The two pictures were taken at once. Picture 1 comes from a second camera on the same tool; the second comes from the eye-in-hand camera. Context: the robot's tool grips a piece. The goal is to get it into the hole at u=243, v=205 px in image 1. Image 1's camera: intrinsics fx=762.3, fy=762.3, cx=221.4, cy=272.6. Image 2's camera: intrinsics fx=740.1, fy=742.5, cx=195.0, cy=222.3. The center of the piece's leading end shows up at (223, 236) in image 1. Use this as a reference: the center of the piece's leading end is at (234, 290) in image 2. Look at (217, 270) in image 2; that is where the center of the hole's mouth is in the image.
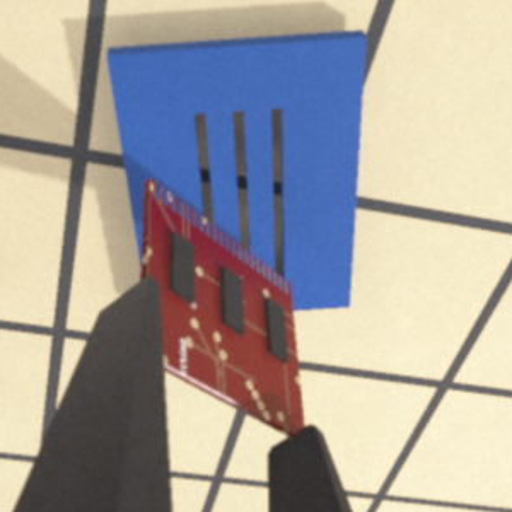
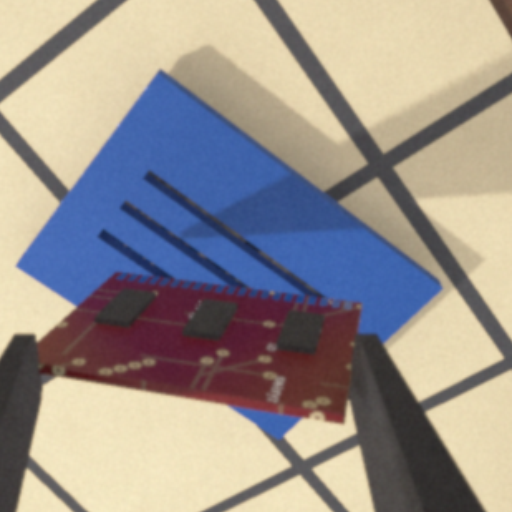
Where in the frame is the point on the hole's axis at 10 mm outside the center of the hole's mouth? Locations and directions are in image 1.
(245, 232)
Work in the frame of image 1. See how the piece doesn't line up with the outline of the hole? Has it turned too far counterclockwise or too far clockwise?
counterclockwise
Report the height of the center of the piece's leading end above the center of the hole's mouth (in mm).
12 mm
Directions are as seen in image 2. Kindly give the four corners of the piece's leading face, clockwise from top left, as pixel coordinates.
(118, 271), (360, 301), (359, 310), (118, 279)
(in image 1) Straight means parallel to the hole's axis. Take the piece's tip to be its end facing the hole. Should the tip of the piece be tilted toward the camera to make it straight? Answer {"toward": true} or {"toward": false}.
{"toward": false}
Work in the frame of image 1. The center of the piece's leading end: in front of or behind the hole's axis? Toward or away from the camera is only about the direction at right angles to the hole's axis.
in front
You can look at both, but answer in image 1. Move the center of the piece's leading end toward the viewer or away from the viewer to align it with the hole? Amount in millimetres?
away, 1 mm
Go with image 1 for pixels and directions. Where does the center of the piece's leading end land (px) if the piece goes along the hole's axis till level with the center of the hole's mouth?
(222, 203)
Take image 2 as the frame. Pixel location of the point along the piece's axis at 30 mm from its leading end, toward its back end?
(187, 365)
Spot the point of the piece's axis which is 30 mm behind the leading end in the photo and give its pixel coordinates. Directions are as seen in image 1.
(228, 365)
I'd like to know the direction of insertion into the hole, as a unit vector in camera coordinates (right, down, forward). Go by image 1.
[-0.03, -0.63, 0.78]
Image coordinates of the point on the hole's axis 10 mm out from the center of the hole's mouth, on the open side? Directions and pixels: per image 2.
(214, 297)
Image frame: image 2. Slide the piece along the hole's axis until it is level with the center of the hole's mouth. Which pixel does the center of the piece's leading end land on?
(236, 257)
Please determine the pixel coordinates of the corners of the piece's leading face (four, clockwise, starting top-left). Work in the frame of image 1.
(145, 182), (151, 178), (289, 281), (283, 284)
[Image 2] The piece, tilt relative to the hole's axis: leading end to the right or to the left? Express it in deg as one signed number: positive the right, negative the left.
12
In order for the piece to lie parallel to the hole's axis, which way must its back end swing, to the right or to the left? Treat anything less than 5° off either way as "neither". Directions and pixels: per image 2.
right
